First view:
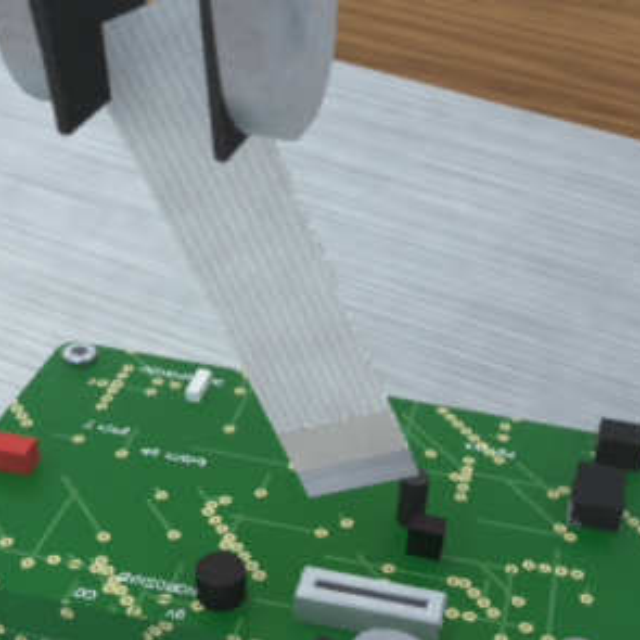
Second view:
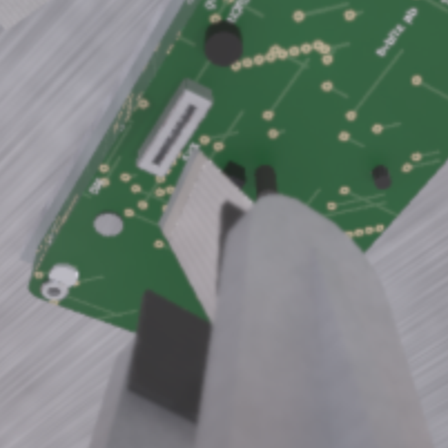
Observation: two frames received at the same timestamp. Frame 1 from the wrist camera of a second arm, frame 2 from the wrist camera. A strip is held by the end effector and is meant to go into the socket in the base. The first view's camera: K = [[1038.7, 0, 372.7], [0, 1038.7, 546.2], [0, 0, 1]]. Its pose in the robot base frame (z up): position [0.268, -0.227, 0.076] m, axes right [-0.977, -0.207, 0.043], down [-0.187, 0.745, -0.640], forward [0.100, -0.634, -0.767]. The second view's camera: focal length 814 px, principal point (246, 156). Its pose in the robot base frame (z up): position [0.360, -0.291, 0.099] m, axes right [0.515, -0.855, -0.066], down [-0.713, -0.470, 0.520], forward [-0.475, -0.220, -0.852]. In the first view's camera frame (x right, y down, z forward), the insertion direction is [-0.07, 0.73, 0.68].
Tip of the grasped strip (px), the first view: (363, 484)
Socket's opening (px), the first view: (371, 592)
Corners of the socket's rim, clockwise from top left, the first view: (317, 578), (428, 599), (426, 607), (314, 585)
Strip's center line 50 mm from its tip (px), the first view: (171, 85)
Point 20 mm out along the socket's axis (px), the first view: (382, 477)
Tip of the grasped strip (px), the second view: (178, 186)
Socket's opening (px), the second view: (173, 136)
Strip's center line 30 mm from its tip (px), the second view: (216, 238)
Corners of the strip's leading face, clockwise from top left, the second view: (194, 146), (197, 148), (162, 225), (158, 223)
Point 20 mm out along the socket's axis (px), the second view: (170, 201)
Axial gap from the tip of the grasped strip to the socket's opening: 18.3 mm
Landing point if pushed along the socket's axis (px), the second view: (180, 127)
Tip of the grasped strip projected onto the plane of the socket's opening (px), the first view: (354, 588)
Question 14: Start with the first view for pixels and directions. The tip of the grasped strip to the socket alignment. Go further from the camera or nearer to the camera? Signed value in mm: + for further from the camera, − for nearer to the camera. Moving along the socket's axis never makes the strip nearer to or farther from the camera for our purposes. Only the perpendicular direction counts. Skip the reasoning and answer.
-0.5
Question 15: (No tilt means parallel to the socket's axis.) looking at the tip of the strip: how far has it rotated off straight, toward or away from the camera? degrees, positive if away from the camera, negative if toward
-3.1°
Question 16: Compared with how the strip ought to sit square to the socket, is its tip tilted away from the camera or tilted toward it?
Toward it
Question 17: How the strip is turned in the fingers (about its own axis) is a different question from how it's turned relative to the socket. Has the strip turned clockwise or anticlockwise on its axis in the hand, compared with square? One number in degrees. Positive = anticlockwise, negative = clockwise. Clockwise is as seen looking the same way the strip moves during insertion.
8.2
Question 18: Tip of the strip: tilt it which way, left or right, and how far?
25.5° to the left
